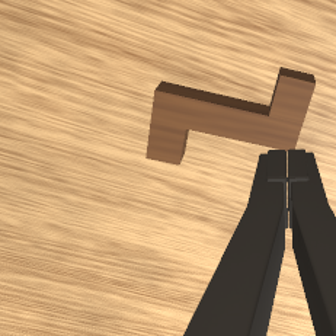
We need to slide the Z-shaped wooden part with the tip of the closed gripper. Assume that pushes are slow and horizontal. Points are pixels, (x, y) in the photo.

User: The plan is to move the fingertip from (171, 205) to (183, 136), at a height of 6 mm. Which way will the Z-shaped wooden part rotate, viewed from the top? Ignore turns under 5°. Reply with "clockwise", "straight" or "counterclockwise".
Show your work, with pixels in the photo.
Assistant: In the photo, it goes mostly up.
The center of mass is at (228, 117).
The push's line passes left of the center of mass.
Pushing up, left of the center of mass, turns it clockwise.
Answer: clockwise
